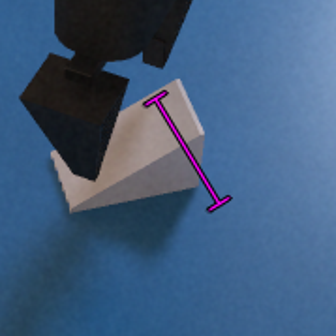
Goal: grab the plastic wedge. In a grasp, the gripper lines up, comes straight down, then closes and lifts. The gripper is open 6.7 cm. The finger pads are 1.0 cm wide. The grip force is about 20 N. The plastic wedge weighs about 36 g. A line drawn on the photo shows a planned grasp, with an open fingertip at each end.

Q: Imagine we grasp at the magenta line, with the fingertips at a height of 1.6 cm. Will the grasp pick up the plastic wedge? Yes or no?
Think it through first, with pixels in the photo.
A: Open fingertips: [155, 98] and [219, 203]
Way in: clear.
The fingers overlap it by 1.8 cm from their tips.
Width at the pads: 3.5 cm
Once gripped, the pads press on it about 5° from head-on.
Weight: about 36 g
Center of mass: [143, 150], 1.8 cm horizontally from the middle of where it's gripped
The pads can hold that.
Answer: Yes
